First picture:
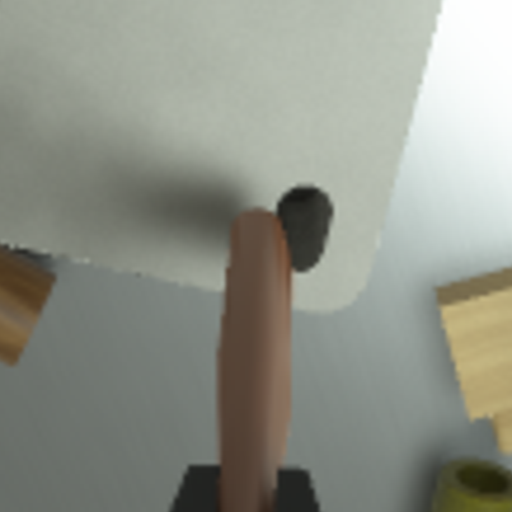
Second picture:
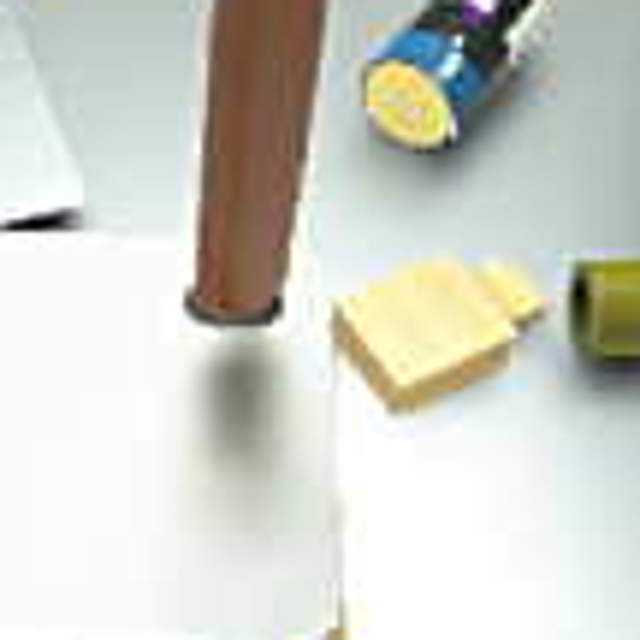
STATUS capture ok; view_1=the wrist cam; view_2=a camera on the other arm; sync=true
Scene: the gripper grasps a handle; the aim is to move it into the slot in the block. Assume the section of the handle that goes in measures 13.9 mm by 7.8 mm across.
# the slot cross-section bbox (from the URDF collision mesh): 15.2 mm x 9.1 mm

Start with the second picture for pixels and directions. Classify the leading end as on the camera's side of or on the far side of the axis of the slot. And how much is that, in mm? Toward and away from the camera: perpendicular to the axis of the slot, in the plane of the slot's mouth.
6.0 mm to the camera's side
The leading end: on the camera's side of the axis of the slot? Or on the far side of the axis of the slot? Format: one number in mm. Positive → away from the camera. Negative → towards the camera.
-6.0
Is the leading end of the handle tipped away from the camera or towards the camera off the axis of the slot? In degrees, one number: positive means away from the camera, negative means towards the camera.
+0.2
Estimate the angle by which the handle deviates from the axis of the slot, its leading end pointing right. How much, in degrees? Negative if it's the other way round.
-1.2
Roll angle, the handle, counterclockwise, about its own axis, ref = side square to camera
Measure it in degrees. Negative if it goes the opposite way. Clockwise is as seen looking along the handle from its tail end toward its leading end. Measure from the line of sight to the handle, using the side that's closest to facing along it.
+33.2
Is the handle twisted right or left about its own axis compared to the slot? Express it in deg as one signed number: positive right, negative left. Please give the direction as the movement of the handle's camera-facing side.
+27.8
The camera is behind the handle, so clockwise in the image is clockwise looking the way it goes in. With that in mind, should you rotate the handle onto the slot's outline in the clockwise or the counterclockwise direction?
Rotate it in the clockwise direction.
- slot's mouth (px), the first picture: (300, 229)
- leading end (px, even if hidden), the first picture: (262, 240)
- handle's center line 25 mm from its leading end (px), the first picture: (258, 306)
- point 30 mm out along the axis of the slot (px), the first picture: (302, 302)
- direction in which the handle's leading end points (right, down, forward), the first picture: [0.00, -0.35, 0.94]
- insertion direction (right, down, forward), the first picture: [-0.01, -0.34, 0.94]
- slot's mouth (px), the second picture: (233, 302)
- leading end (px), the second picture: (238, 301)
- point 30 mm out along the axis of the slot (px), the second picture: (243, 154)
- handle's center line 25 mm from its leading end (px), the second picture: (252, 173)
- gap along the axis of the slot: 7.8 mm
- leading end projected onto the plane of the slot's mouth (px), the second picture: (235, 336)
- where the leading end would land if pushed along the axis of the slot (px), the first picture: (263, 223)
